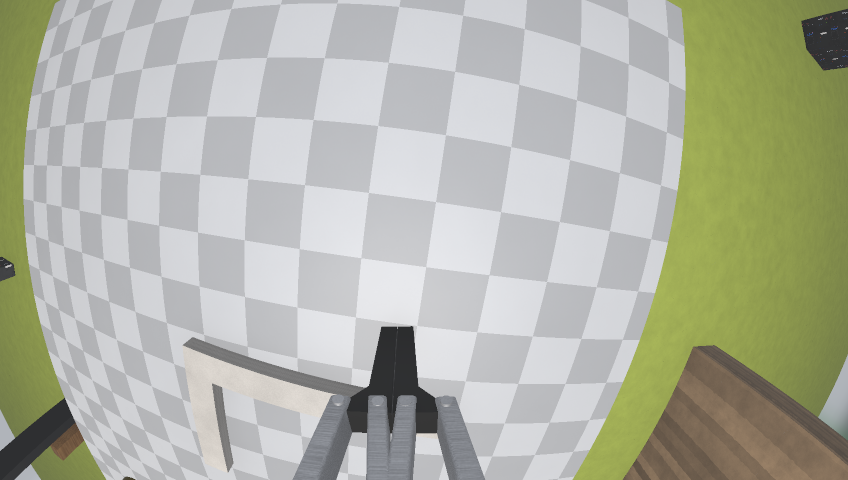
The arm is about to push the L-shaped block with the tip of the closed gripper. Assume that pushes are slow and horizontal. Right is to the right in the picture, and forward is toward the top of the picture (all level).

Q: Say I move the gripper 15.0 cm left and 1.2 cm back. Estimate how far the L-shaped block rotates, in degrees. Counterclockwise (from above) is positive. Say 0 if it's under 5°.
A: 0
